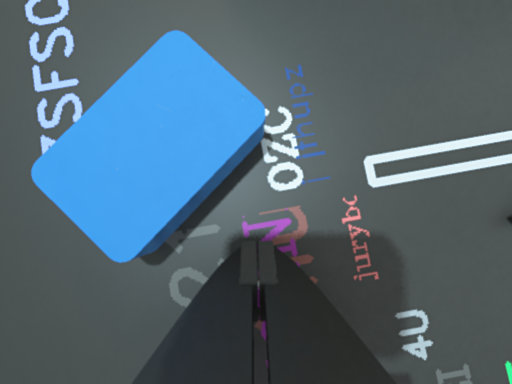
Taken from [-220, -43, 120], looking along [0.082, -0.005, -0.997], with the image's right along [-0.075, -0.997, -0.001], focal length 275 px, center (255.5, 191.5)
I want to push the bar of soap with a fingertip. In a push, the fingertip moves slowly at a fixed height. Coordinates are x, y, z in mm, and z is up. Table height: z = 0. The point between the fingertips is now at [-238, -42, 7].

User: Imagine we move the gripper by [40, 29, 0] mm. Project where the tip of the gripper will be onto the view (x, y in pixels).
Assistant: [179, 167]

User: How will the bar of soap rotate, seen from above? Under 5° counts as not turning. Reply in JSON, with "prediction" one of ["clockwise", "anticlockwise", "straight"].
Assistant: {"prediction": "straight"}

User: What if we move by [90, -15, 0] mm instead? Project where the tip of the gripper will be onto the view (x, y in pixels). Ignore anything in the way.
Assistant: [276, 43]

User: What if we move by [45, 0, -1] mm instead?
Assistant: [249, 149]
